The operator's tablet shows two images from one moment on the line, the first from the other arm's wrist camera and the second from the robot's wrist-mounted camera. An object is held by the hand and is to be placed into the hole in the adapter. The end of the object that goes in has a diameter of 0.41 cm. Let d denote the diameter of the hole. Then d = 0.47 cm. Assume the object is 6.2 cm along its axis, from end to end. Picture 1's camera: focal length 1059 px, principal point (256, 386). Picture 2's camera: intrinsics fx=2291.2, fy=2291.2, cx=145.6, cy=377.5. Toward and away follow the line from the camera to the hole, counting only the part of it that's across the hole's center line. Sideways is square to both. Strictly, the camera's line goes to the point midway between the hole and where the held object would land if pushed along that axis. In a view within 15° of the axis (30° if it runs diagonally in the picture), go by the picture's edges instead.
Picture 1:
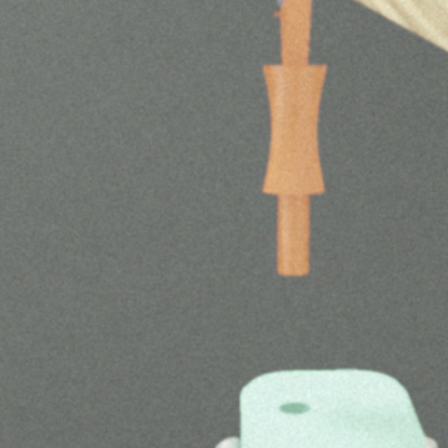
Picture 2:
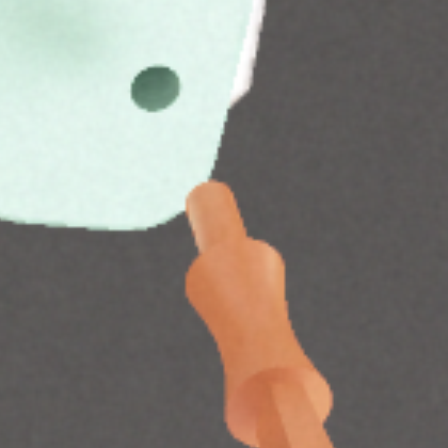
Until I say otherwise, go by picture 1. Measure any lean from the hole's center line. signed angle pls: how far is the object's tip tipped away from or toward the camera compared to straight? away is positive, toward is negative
-6°

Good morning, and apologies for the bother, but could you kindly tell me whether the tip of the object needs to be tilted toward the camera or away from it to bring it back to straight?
Away

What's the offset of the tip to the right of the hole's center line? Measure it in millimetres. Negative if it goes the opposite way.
0

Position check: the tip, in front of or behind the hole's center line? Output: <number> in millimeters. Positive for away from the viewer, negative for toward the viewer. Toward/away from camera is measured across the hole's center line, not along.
0

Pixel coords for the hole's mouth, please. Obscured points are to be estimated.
(294, 408)

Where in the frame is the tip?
(293, 272)

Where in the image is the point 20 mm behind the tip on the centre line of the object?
(294, 121)

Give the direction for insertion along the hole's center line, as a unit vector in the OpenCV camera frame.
[0.01, 0.93, 0.38]

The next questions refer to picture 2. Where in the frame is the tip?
(208, 200)

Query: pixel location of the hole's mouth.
(155, 88)

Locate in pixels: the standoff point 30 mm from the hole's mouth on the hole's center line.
(233, 260)

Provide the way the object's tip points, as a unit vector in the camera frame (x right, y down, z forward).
[-0.17, -0.64, 0.75]

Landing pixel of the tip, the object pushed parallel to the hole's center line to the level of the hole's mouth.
(158, 90)

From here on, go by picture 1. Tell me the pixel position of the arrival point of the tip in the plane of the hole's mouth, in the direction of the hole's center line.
(292, 407)

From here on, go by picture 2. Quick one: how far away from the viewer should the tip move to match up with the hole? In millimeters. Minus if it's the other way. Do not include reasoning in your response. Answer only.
0

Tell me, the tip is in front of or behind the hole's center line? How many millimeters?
0 mm
